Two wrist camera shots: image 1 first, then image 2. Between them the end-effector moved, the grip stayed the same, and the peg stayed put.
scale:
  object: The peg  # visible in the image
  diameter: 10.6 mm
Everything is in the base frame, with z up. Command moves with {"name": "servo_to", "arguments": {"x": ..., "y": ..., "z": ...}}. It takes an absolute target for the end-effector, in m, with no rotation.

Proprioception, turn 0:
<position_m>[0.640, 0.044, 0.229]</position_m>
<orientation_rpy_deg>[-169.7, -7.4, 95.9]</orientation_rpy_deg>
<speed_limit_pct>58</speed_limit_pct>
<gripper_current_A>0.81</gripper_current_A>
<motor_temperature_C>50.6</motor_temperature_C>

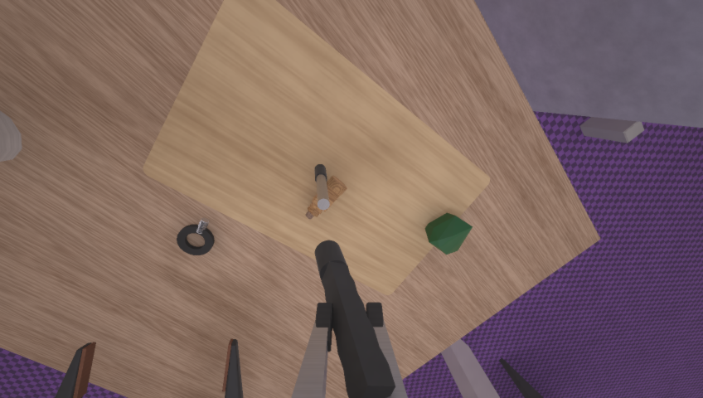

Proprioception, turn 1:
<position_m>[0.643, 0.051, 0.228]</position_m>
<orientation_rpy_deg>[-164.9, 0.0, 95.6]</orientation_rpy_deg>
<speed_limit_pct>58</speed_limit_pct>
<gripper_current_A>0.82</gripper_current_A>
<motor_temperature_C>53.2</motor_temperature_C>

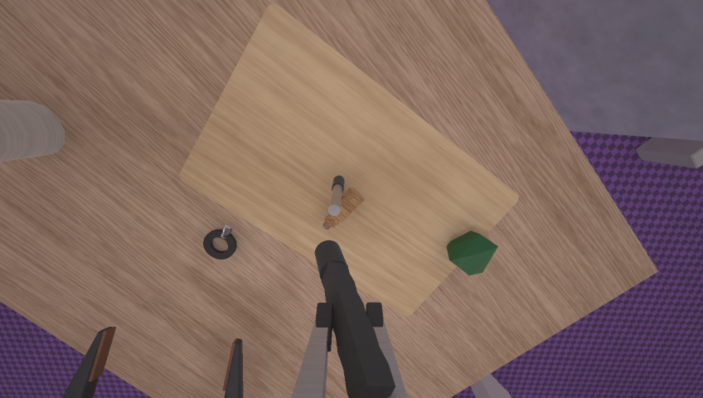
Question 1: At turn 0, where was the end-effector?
[0.640, 0.044, 0.229]

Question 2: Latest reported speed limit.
58%

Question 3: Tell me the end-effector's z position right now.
0.228
